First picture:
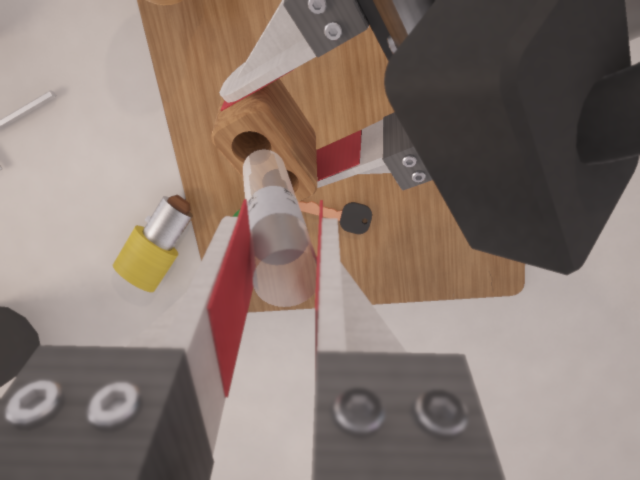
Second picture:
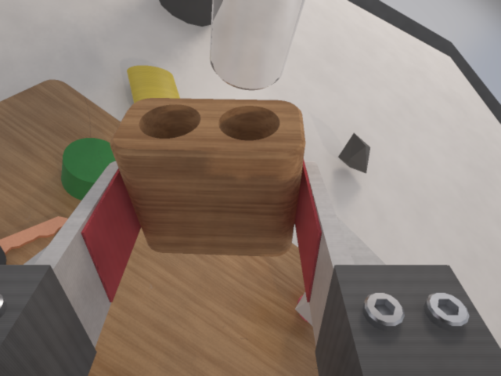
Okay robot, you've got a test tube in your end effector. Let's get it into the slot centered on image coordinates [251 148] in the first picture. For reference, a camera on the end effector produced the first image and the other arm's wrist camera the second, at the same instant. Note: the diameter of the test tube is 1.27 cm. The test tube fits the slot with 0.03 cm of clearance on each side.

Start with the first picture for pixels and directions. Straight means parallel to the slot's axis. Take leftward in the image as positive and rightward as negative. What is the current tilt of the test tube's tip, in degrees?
6°
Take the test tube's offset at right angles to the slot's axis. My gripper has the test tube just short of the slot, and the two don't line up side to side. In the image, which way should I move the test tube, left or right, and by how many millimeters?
Left, 4.6 mm
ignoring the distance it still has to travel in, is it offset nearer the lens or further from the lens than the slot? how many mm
nearer the lens, 4.1 mm
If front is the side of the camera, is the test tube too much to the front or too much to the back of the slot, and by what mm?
Too much to the front, 4.1 mm.
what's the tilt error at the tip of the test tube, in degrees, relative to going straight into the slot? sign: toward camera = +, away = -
-18°
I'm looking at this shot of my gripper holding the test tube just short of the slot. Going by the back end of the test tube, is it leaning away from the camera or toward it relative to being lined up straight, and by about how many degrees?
Toward the camera, 18°
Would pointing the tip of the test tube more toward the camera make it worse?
No
